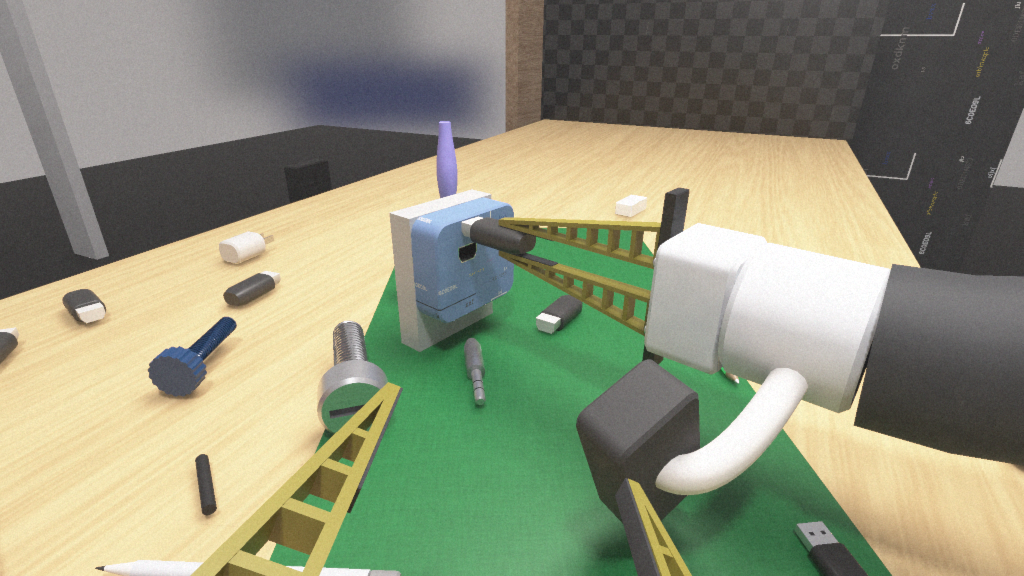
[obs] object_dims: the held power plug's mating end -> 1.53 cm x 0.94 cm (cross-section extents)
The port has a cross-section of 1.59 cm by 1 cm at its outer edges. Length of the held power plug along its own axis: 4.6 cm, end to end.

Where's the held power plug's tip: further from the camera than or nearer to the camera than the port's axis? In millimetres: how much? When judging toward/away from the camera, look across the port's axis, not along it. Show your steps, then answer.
Tip at (469, 226), port at (467, 252)
Gap along the axis ≈ 1.4 mm
Pushed straight in, it lands at (468, 226)
Its miss has a component of 7.4 px nearer to the camera
Scale that way ≈ 1.05 px/mm
Offset = 7.4 / 1.05 = 7.0 mm
Answer: Nearer, 7.0 mm
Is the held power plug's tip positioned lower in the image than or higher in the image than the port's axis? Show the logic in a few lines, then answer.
Tip at (469, 226), port at (467, 252)
Gap along the axis ≈ 1.4 mm
Pushed straight in, it lands at (468, 226)
Its miss has a component of 25.4 px toward the top of the picture
Scale that way ≈ 1.58 px/mm
Offset = 25.4 / 1.58 = 16.1 mm
Answer: Higher
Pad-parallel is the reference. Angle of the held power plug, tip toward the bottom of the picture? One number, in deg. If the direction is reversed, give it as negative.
0
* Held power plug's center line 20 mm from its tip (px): (493, 233)
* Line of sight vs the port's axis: 49°
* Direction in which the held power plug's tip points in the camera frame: [-0.77, -0.28, 0.58]
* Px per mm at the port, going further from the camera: 1.0
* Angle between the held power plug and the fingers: 0°
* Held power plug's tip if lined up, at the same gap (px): (469, 253)
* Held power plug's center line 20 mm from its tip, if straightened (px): (493, 233)
